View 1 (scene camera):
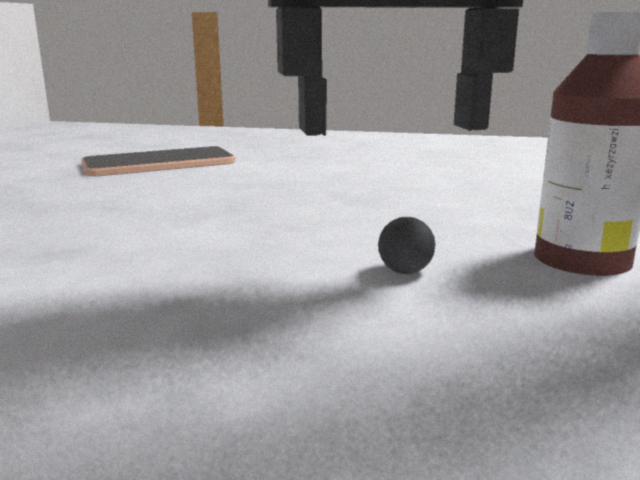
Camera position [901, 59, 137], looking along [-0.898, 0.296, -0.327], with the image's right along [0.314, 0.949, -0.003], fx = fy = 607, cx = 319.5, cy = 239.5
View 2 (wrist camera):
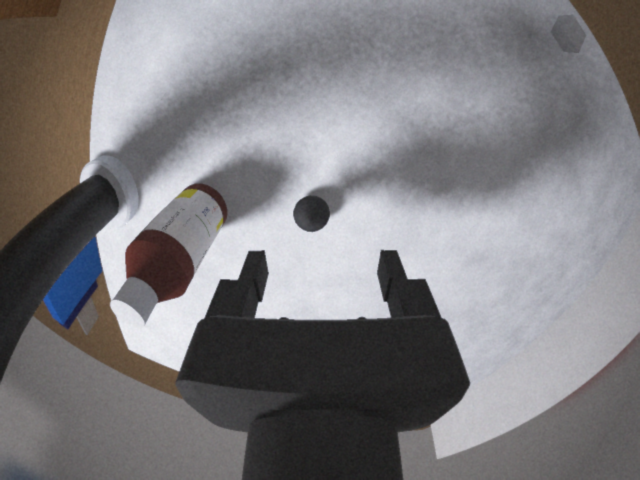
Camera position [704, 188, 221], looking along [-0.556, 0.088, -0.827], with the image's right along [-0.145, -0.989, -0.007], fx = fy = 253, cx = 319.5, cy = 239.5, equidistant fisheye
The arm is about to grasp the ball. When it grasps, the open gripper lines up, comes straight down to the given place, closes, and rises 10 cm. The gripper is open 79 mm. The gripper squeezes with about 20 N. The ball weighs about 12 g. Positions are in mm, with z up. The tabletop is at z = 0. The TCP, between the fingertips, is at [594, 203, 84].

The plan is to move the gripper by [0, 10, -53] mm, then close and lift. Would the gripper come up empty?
Yes
